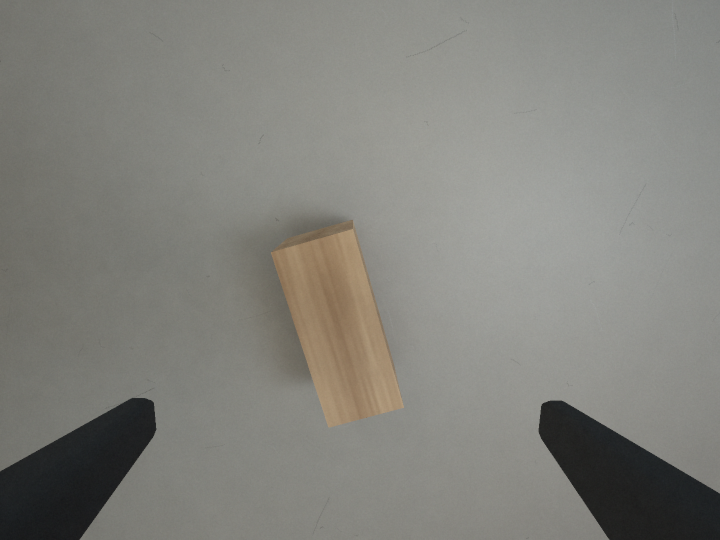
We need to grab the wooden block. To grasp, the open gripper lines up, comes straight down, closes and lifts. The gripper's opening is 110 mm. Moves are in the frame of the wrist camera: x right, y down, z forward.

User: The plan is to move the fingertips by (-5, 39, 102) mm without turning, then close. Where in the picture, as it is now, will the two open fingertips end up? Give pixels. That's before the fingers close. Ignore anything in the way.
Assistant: (239, 423) and (448, 424)

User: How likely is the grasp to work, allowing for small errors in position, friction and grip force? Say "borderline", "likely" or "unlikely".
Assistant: unlikely

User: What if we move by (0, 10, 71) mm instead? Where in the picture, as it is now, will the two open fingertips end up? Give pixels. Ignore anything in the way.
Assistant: (231, 383) and (473, 385)
